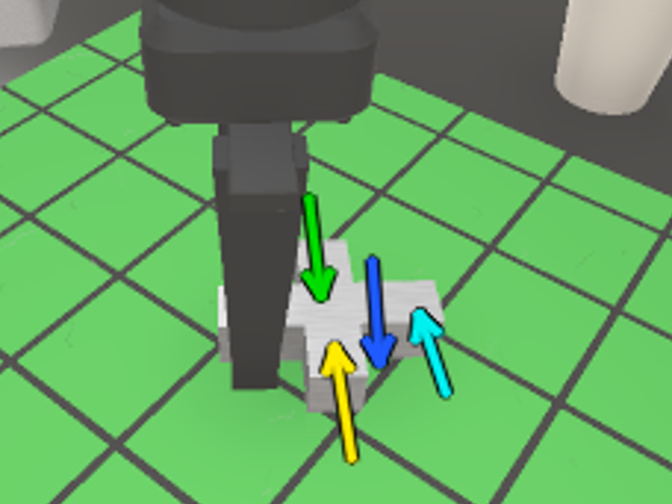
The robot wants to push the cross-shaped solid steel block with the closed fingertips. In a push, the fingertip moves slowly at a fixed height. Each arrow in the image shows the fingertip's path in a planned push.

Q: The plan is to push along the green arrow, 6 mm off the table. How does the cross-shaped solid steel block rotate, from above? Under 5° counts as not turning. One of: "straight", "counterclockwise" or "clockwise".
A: straight
